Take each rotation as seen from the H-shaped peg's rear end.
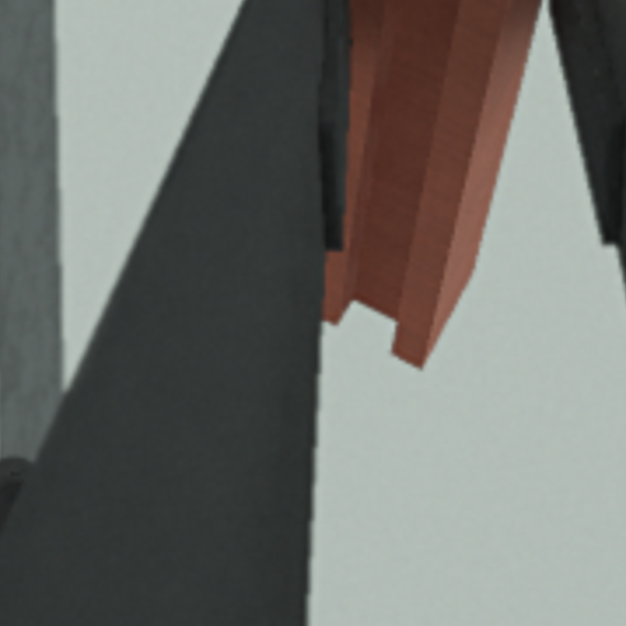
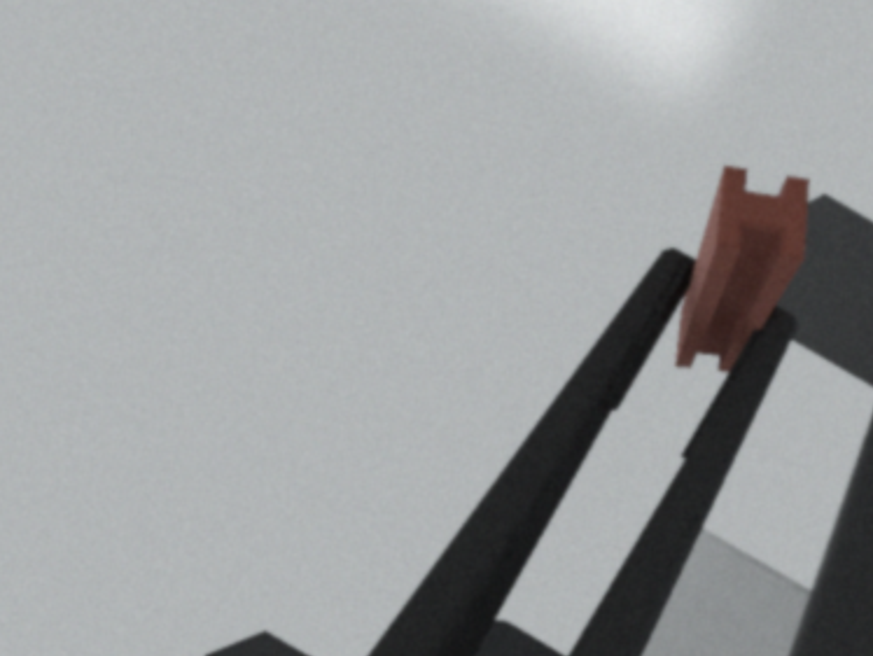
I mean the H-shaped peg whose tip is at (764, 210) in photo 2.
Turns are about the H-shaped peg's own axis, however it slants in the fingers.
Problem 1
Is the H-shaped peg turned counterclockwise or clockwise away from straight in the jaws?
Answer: Clockwise

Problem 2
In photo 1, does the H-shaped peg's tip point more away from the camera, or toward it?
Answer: Away

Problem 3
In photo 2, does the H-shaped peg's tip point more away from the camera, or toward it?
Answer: Toward
